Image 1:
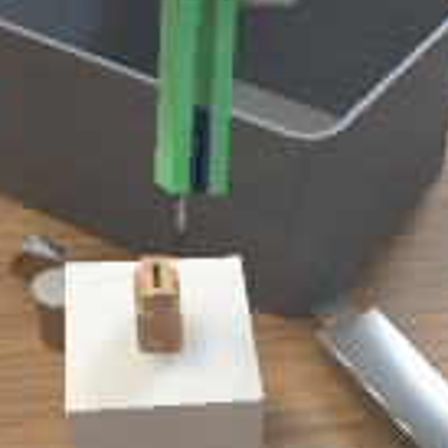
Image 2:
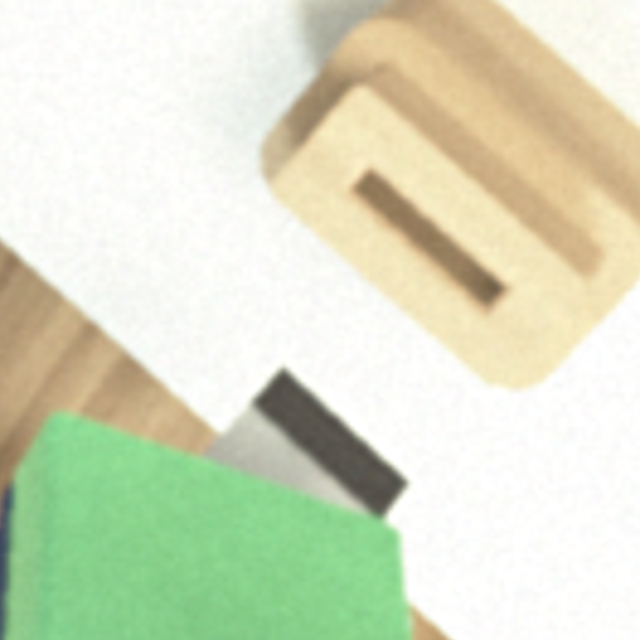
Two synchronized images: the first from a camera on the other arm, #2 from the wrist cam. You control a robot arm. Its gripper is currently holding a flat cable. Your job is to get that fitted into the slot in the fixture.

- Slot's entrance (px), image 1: (156, 275)
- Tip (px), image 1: (177, 235)
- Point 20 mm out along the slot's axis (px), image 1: (152, 206)
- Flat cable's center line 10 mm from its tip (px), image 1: (184, 201)
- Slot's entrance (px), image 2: (426, 238)
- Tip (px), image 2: (342, 427)
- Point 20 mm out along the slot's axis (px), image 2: (312, 379)
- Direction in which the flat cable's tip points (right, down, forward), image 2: [0.40, -0.44, 0.80]
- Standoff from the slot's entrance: 9.6 mm
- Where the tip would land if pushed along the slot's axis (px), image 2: (394, 358)
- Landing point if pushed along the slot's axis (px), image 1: (178, 267)
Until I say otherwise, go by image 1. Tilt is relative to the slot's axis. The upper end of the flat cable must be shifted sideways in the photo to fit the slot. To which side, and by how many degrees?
Left, 10°
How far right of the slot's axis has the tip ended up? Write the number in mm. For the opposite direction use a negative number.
5.6
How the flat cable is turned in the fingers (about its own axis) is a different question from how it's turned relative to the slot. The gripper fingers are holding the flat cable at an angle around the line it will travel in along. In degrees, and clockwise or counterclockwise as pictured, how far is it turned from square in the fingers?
8 degrees, clockwise
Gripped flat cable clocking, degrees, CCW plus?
-8°
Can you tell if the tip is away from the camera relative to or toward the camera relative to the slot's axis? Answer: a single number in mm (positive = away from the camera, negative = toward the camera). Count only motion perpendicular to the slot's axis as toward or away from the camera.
2.9
